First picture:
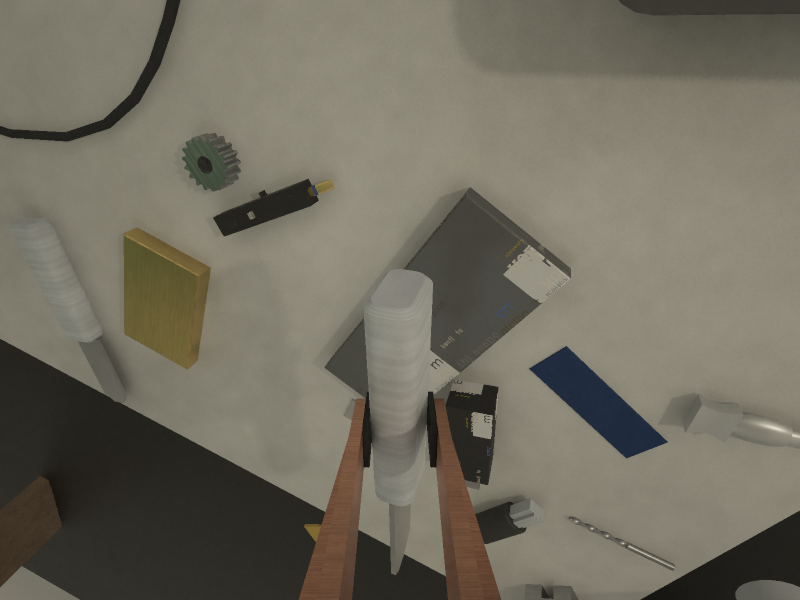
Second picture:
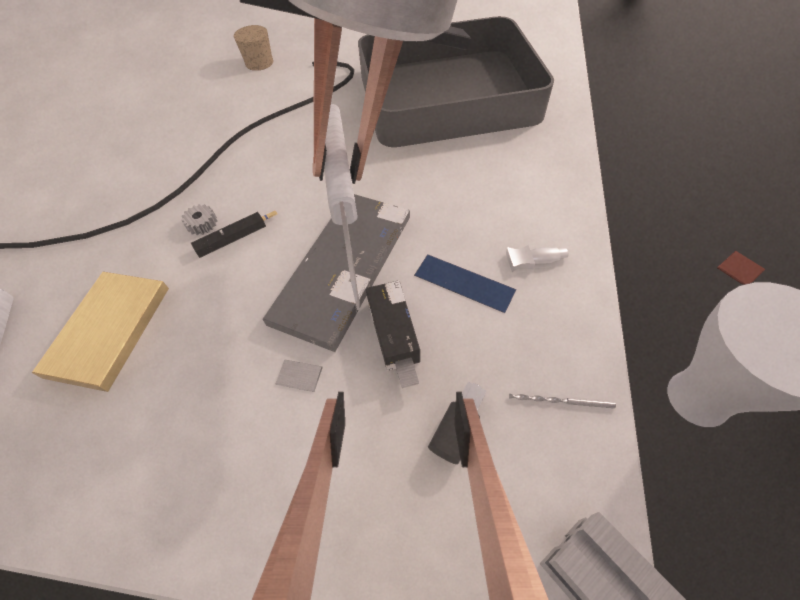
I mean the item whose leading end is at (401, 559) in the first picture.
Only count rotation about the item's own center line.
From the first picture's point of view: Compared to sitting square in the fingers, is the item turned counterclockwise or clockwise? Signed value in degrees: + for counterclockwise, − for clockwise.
-18
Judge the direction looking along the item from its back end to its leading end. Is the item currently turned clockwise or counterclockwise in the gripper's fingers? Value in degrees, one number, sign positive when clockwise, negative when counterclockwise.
18
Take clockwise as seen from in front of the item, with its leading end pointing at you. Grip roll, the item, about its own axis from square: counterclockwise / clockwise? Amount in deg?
counterclockwise, 18 degrees
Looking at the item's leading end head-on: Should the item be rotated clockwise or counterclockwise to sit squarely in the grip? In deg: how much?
clockwise, 18 degrees
